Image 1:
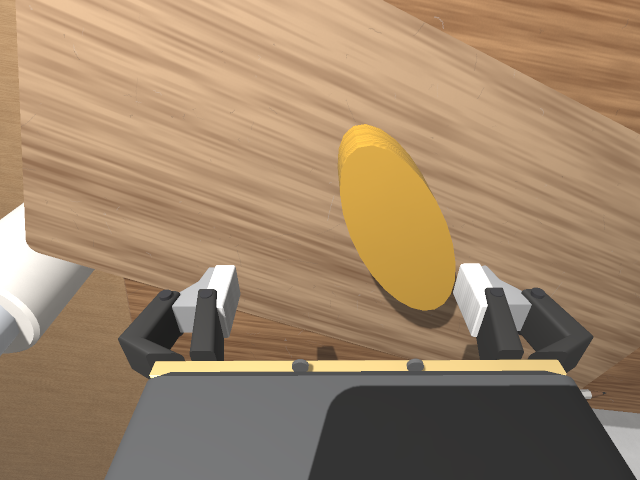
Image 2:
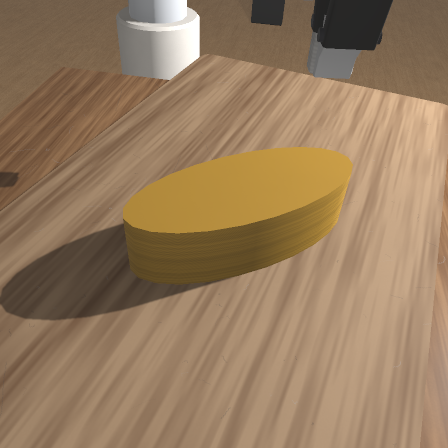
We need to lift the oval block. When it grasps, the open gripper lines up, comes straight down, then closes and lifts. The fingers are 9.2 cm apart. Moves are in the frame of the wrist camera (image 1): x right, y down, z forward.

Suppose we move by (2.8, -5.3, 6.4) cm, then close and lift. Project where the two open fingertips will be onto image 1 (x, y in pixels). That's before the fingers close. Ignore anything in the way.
(309, 179) and (463, 178)

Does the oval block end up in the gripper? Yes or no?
Yes
